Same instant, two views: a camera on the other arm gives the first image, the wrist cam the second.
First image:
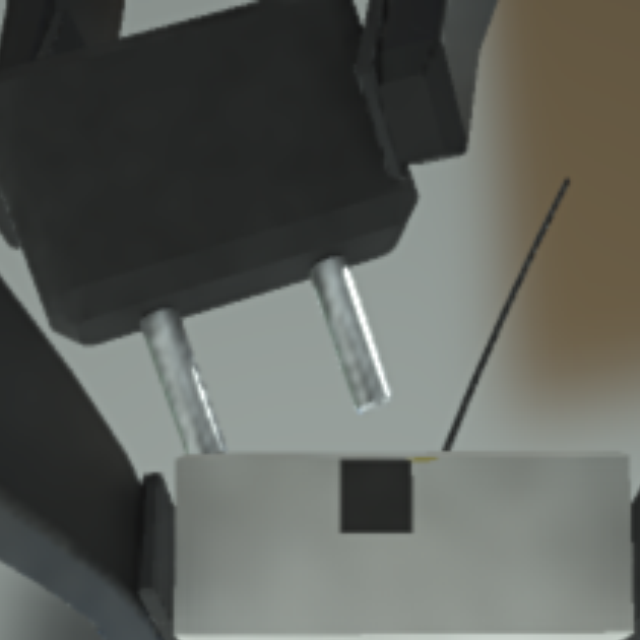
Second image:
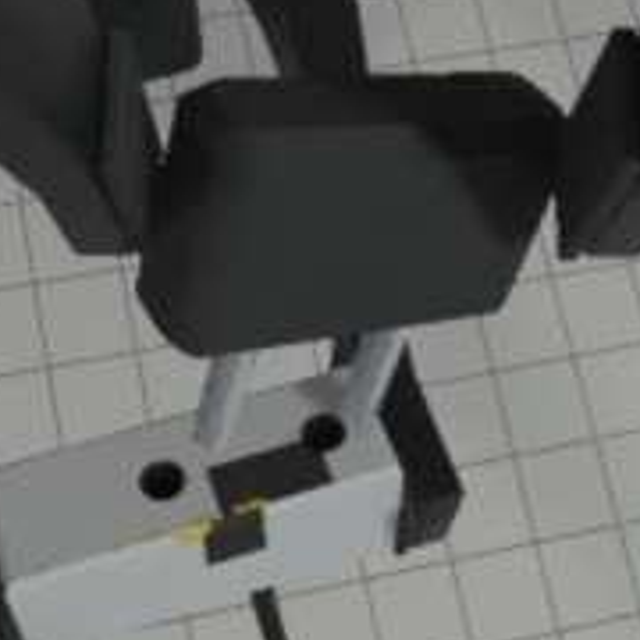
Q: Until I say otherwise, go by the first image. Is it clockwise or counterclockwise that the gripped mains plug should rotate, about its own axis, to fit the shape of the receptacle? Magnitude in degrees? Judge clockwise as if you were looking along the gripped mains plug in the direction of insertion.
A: clockwise, 8 deg
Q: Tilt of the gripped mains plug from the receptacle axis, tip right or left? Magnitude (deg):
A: right, 19 deg
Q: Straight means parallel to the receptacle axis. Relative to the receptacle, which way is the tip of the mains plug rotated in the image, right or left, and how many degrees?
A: Right, 19 degrees
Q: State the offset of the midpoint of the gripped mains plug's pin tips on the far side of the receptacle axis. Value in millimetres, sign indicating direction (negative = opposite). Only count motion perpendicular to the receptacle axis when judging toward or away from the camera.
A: 0.4
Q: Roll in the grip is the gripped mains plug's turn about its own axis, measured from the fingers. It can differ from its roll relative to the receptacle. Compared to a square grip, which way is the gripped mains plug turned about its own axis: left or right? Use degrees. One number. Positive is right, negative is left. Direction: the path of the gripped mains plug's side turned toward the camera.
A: 29
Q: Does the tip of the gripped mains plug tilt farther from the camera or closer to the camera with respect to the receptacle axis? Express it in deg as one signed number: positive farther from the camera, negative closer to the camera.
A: 9
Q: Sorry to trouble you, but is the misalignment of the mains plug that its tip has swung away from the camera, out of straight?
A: Yes
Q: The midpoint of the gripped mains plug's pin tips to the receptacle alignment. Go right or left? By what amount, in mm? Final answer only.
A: right, 4.9 mm
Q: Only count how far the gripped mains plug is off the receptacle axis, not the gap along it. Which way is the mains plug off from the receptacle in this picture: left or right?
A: left
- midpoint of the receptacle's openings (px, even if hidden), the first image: (340, 474)
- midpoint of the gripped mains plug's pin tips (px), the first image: (294, 435)
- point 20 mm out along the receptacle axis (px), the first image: (339, 294)
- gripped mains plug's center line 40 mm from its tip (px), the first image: (165, 66)
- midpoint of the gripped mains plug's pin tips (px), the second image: (285, 424)
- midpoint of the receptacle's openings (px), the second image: (244, 456)
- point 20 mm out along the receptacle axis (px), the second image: (236, 353)
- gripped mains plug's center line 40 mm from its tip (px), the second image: (392, 112)
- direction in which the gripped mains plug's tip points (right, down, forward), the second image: [-0.25, 0.77, 0.58]
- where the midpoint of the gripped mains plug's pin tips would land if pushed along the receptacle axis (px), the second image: (286, 445)
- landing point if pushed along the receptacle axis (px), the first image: (294, 475)
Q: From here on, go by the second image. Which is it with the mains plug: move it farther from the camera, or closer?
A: Move it closer to the camera, 1.1 mm.
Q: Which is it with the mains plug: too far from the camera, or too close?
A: Too far from the camera, 1.1 mm.
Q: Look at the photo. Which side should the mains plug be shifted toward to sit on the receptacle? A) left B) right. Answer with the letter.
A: A
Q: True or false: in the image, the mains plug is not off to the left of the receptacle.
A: True
